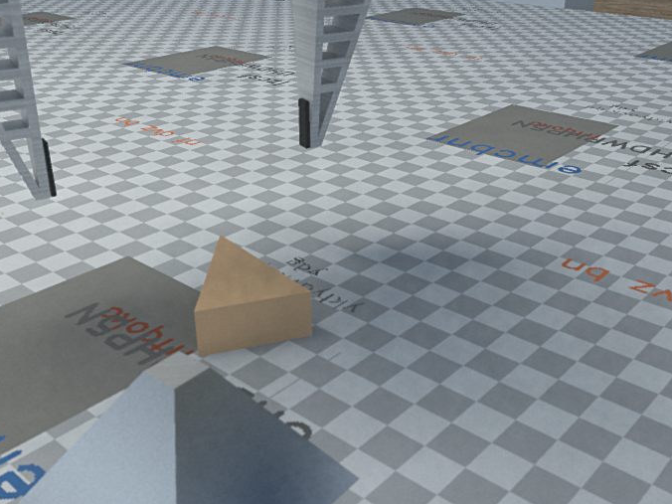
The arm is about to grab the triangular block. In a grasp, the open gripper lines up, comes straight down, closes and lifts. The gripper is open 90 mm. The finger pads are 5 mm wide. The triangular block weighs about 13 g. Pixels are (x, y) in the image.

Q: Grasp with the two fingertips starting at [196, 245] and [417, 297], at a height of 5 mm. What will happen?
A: The fingers miss it, and close on air.
